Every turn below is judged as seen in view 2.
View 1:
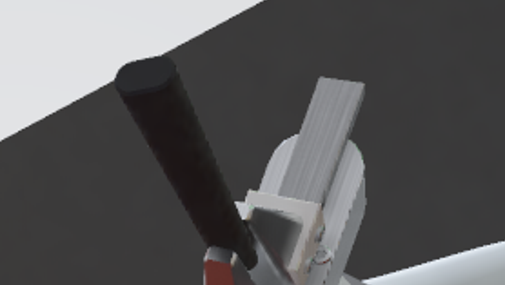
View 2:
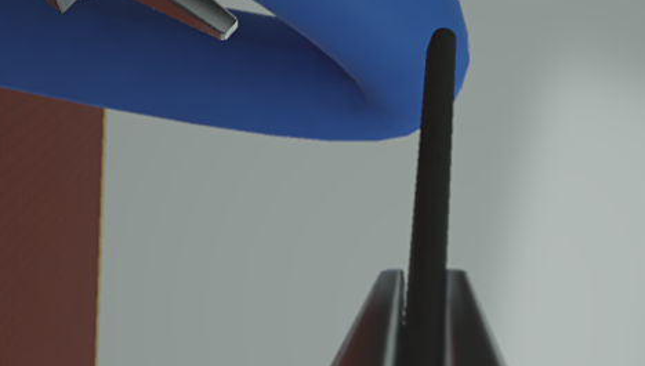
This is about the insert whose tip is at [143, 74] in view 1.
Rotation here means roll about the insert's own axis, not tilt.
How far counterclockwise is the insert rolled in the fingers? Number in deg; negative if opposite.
-20.5
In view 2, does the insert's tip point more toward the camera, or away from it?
away
